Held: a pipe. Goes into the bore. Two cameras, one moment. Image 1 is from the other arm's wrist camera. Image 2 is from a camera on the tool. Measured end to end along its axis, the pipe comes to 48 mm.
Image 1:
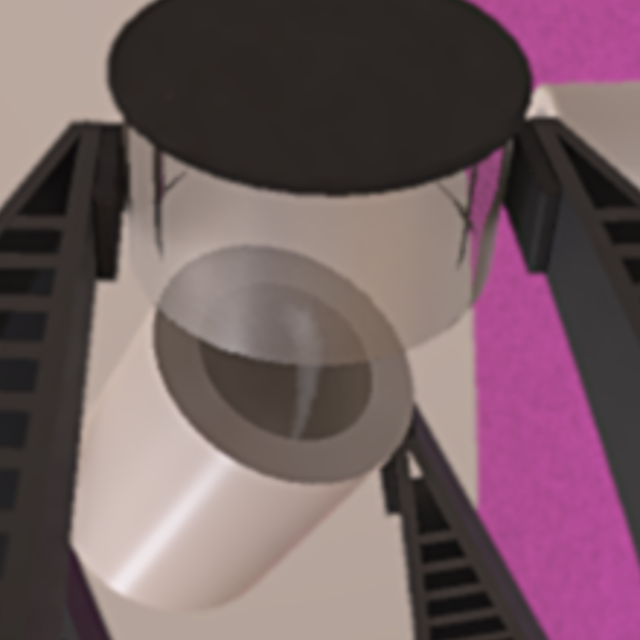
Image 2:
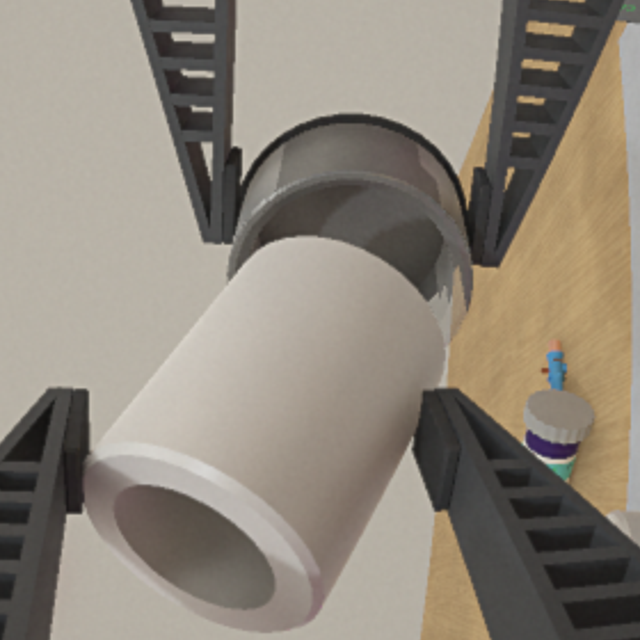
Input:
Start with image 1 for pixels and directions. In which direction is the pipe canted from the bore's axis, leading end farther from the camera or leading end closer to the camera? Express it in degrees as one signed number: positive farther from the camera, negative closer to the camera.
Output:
-9

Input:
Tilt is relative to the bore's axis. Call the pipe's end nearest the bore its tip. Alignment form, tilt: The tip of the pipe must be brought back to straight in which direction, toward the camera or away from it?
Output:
The tip must be brought back 9° away from the camera.

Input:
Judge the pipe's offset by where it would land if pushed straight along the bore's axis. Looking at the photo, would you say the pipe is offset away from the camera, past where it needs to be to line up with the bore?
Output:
No

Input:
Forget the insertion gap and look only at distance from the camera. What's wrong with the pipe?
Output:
Too close to the camera.

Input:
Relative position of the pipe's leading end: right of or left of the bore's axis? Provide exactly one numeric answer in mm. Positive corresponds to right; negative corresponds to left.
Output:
-2

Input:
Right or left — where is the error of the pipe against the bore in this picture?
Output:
Left

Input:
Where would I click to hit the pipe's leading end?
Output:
(287, 358)

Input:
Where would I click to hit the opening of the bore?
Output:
(310, 238)

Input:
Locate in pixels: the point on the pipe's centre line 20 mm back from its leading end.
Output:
(232, 428)

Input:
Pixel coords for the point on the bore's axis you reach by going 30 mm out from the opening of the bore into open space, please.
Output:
(298, 400)

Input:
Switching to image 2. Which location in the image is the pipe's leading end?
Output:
(336, 333)

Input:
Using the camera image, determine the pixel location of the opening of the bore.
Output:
(349, 286)

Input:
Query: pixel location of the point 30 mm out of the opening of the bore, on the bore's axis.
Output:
(346, 380)

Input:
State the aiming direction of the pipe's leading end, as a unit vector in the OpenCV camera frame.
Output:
[0.52, -0.56, 0.65]

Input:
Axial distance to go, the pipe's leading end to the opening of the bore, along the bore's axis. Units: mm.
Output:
19 mm

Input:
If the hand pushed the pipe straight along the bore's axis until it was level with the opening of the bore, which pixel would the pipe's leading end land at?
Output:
(339, 276)

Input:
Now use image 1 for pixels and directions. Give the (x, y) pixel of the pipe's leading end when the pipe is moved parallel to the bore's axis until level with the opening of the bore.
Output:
(294, 248)
